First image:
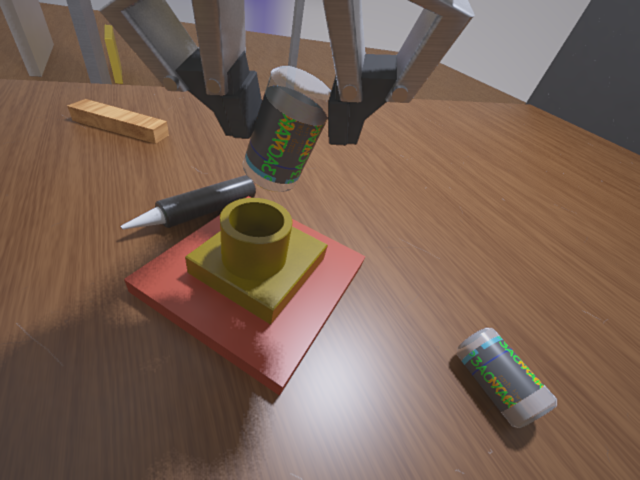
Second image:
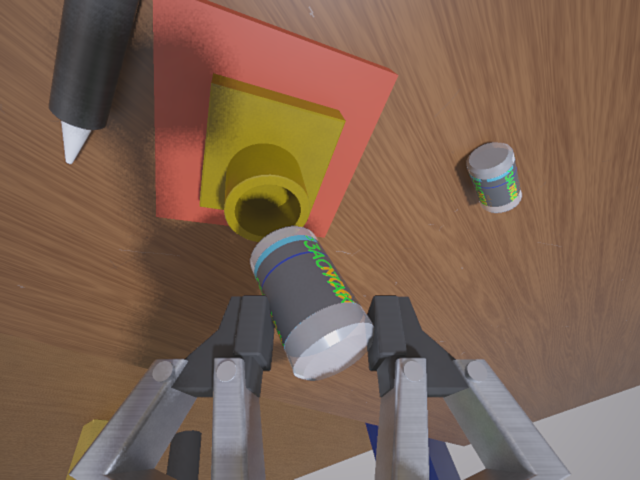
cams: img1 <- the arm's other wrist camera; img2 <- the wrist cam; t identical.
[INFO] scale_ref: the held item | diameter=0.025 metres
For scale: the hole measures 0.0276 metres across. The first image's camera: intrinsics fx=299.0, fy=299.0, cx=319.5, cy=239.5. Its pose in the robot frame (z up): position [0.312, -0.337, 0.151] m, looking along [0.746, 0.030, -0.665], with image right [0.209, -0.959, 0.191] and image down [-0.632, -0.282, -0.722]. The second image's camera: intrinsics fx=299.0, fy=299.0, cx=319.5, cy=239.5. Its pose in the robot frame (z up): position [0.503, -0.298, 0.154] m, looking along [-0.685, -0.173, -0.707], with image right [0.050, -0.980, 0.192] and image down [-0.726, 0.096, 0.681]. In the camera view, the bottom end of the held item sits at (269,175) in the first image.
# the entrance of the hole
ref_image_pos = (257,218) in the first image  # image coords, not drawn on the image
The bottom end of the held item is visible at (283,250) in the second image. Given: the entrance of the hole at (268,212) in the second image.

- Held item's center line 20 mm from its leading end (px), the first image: (284,138)
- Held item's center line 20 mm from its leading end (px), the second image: (305,292)
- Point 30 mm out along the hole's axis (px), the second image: (274,265)
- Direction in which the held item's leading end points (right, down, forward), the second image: [-0.43, -0.64, 0.63]
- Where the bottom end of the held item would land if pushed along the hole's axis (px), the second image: (276,208)
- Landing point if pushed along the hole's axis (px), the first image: (265,218)

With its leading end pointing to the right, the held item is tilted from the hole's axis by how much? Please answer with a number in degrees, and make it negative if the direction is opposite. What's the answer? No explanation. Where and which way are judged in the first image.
-13

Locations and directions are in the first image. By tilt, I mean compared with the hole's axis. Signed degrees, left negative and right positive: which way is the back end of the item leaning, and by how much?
+13°

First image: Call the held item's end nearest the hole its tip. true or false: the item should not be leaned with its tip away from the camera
true

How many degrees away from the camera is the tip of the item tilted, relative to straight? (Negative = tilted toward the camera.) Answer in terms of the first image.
5°

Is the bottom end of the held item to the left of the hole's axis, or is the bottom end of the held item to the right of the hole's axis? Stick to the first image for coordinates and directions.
Right

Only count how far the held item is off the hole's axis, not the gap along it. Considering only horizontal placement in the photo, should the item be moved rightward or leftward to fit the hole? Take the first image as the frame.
It should be moved leftward.

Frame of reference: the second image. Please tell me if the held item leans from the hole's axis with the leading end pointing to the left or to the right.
Left

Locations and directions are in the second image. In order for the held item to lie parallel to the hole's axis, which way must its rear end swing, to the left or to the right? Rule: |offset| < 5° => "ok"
Left
